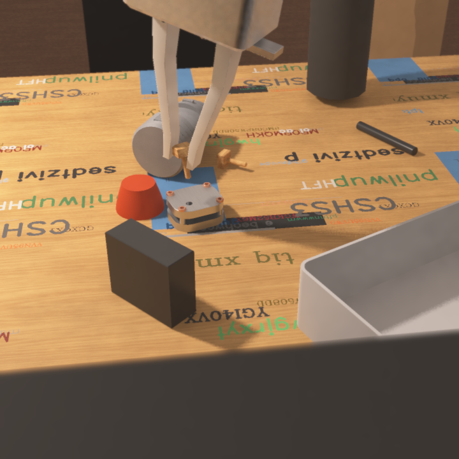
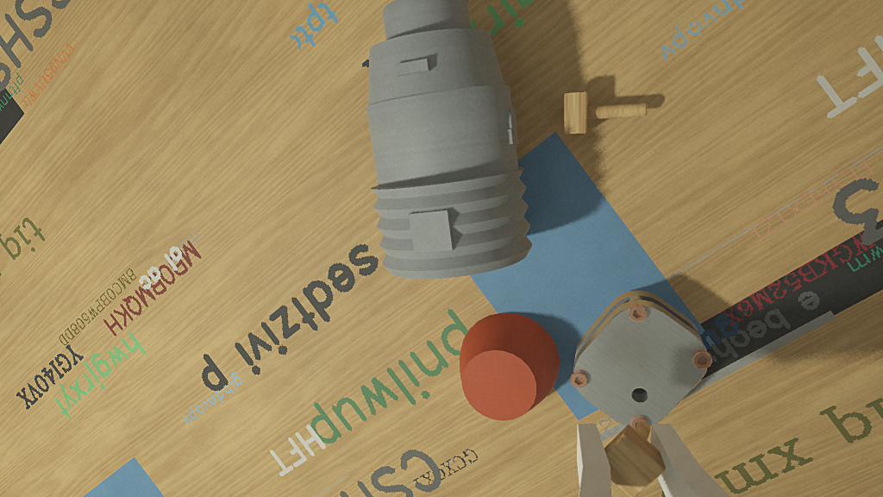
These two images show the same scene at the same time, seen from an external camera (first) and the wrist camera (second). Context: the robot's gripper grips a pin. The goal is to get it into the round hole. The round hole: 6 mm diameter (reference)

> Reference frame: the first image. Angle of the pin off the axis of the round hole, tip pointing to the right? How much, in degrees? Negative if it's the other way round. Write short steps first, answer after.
Tip at [188, 178]
20 mm back along its center line: [184, 156]
If it were straight, that would be at [187, 157]
The difference has a component of 3.5 px to the left
At about 1.19 px/mm, that's 3.5 / 1.19 = 2.9 mm
Its tail end leans asin(2.9 / 20) = 8° that way, so its tip points to the right
Answer: 8
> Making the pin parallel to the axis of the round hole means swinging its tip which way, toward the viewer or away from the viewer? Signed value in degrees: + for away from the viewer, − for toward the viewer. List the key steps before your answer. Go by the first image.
If it were straight, the pin would be seen about 60° from end-on
It's seen about 70° from end-on
Its tail end leans 70 - 60 = 10° away from the viewer, so its tip points toward the viewer
Answer: 10
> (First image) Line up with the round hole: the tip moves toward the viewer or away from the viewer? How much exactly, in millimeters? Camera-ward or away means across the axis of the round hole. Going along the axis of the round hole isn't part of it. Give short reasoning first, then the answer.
The first image: tip at [188, 178], round hole at [189, 203]
The second image: tip at [643, 426], round hole at [639, 395]
Let g be the gap along the axis, d the offset away from the first image's camera, and s the offset to the right in the first image
s ≈ 0.2 mm
In the first image it looks 21.6 mm out along the axis: 0.85 g + 0.52 d = 21.6
In the second image it looks 10.6 mm out along the axis: 0.44 g - 0.82 d - 0.37 s = 10.6
Solving: g = 25.1 mm, d = 0.5 mm
Answer: 0.5 mm toward
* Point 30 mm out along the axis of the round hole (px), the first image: [188, 173]
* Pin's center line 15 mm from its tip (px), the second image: [636, 446]
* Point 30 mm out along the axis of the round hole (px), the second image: [644, 435]
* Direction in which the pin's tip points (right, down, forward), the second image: [0.47, -0.14, 0.87]
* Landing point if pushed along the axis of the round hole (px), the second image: [639, 394]
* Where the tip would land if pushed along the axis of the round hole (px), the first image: [189, 203]
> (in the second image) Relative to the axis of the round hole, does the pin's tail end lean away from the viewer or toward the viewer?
Toward
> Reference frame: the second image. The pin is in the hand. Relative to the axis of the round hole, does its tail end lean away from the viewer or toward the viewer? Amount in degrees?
5° toward
